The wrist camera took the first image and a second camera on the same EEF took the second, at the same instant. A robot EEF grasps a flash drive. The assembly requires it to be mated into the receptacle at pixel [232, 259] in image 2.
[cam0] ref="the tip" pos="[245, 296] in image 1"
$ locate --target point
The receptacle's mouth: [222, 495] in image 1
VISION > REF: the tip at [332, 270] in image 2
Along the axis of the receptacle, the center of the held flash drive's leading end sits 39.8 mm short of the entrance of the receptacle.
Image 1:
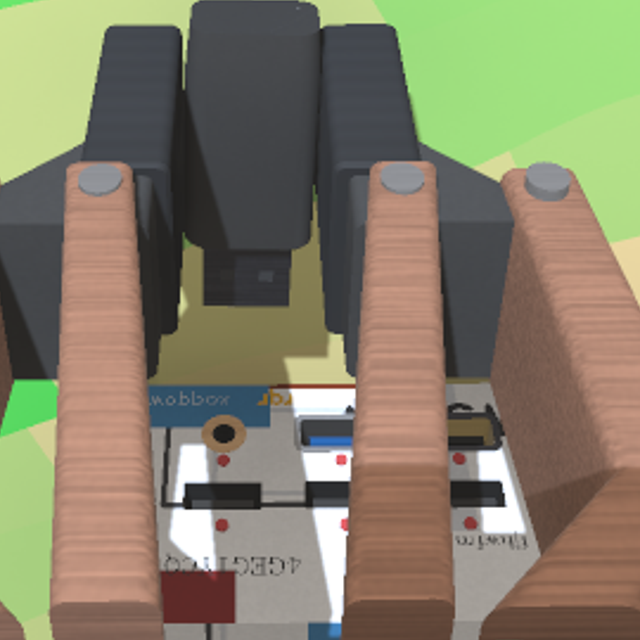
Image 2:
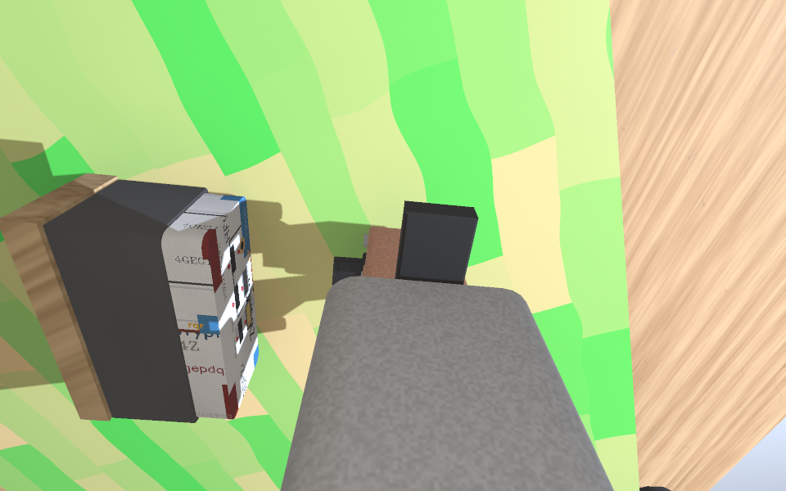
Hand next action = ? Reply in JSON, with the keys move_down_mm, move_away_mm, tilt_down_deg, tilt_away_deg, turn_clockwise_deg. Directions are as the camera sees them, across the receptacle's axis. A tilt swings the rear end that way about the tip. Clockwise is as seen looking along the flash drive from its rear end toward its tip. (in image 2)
{"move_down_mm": -1.2, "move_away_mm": -5.0, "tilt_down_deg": 1, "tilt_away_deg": -5, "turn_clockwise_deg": 0}
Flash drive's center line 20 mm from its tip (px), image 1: [249, 180]
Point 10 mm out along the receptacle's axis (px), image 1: [221, 454]
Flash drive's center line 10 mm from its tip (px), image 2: [356, 272]
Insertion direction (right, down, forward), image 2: [-0.99, -0.09, -0.05]
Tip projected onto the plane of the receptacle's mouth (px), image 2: [236, 262]
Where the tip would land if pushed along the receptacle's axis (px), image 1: [246, 475]
